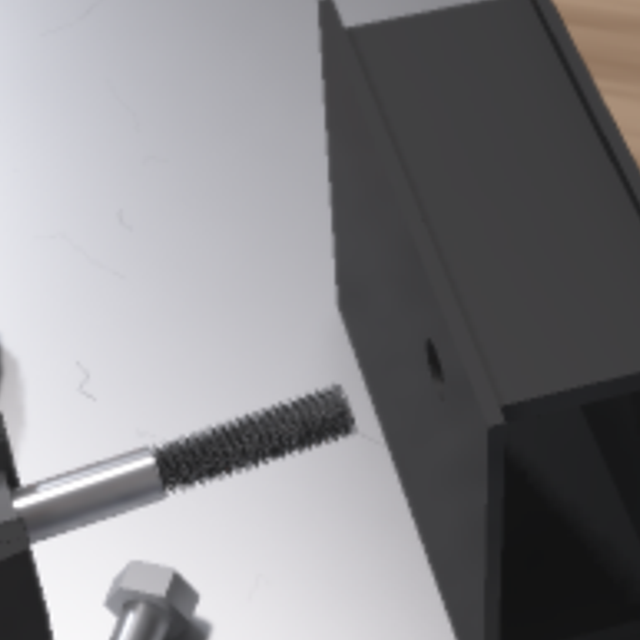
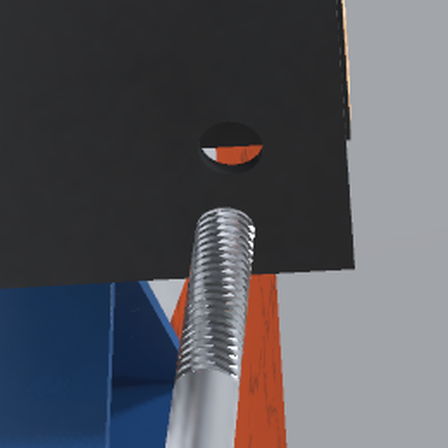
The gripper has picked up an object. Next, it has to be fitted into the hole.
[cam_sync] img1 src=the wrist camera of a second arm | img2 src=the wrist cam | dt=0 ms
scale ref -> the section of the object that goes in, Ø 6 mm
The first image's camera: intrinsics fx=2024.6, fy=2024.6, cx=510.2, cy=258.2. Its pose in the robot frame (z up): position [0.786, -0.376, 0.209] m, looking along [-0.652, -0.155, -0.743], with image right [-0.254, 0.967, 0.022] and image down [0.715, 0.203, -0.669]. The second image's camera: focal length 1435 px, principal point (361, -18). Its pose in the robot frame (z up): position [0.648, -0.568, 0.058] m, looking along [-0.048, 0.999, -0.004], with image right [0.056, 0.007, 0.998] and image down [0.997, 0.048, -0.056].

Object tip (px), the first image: (347, 408)
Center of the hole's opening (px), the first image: (435, 369)
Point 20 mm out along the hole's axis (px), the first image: (250, 414)
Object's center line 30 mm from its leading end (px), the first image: (64, 502)
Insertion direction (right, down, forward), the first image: [0.95, -0.22, 0.22]
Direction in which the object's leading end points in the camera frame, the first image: [0.92, -0.30, 0.25]
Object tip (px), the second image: (225, 227)
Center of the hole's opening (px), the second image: (230, 148)
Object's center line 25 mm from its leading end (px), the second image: (201, 432)
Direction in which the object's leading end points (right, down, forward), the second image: [0.01, -0.57, 0.82]
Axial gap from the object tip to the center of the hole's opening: 10.3 mm
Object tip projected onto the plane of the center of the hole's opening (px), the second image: (231, 165)
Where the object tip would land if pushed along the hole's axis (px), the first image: (441, 385)
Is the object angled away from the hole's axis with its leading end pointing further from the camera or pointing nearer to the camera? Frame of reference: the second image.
Nearer
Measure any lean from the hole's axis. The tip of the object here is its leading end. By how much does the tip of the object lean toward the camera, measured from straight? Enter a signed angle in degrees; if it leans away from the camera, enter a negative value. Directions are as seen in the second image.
5°
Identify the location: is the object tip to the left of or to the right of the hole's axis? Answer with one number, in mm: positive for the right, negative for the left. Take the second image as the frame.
0.2
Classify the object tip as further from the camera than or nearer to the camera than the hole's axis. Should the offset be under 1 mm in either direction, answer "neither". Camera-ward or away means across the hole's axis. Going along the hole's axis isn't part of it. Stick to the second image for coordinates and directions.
Further
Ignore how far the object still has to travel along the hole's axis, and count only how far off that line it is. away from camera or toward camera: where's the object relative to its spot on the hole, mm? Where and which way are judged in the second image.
away from camera, 2.2 mm
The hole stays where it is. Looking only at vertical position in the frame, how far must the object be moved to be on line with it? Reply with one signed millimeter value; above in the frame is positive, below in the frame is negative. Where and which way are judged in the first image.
+1.8 mm
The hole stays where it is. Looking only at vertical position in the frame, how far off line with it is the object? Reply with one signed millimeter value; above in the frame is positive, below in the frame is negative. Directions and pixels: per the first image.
-1.8 mm
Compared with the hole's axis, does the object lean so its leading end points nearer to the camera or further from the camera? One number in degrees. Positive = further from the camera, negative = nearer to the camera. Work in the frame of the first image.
1
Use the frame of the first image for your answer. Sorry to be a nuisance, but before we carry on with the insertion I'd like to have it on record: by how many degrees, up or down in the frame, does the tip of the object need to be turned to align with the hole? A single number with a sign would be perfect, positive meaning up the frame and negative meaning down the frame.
-5°
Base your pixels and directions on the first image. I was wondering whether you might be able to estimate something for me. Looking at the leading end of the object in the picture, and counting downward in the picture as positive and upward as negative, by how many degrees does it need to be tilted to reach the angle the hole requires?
+5°
